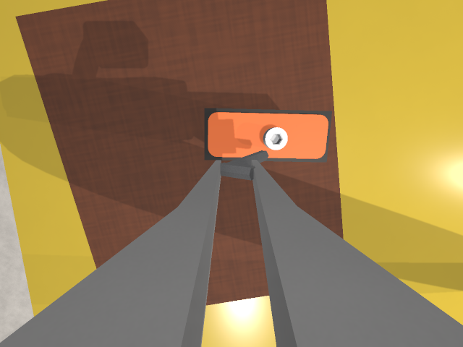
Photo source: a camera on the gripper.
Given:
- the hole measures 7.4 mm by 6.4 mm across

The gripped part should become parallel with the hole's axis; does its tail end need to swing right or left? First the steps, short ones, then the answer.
Tip at (264, 155)
30 mm back along its center line: (237, 165)
If it were straight, that would be at (274, 162)
The difference has a component of 35.5 px left
At about 2.04 px/mm, that's 35.5 / 2.04 = 17.4 mm
Its tail end leans asin(17.4 / 30) = 35° that way, so its tip points right
Final answer: right

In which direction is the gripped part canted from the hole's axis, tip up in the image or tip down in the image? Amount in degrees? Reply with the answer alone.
up, 5°

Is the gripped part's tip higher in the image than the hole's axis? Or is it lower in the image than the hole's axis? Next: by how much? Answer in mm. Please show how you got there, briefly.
Tip at (264, 155), hole at (276, 138)
Gap along the axis ≈ 12.9 mm
Pushed straight in, it lands at (260, 153)
Its miss has a component of 14.2 px down in the image
Scale that way ≈ 1.51 px/mm
Offset = 14.2 / 1.51 = 9.4 mm
Final answer: lower, 9.4 mm
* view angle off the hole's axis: 13°
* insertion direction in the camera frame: [-0.02, -0.19, 0.98]
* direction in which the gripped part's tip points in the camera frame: [0.56, -0.24, 0.79]
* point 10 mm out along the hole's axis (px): (280, 139)
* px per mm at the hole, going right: 1.5
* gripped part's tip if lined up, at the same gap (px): (281, 139)
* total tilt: 36°
